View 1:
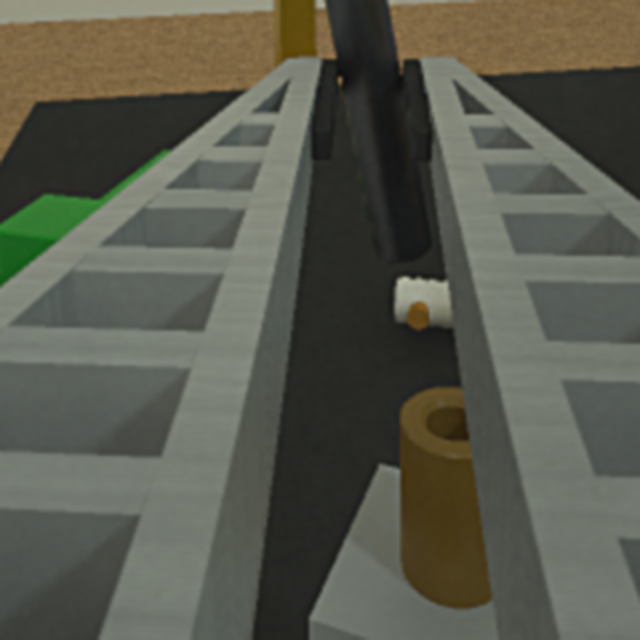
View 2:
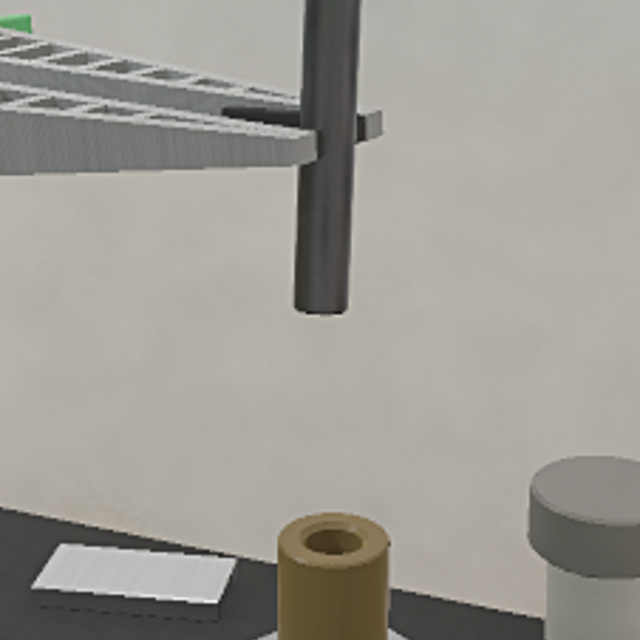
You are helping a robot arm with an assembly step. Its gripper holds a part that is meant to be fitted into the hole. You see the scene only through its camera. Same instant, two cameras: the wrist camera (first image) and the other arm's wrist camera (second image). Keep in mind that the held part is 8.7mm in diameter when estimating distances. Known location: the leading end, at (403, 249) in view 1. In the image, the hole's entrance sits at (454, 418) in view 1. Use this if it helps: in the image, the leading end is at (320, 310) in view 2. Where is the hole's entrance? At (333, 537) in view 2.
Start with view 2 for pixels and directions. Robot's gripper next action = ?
Swing the part's top 10° towards the camera, pivoting on its leading end. Move the part 2 mm right and 12 mm towards the camera. Then slide it straight in.
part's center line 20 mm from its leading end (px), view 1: (379, 124)
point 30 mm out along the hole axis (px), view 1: (455, 246)
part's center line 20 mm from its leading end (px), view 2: (325, 182)
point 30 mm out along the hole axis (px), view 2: (335, 359)
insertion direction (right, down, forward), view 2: [0.00, 0.94, 0.35]
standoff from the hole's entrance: 34 mm
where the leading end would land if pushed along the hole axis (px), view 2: (319, 503)
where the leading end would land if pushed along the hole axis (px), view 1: (404, 451)
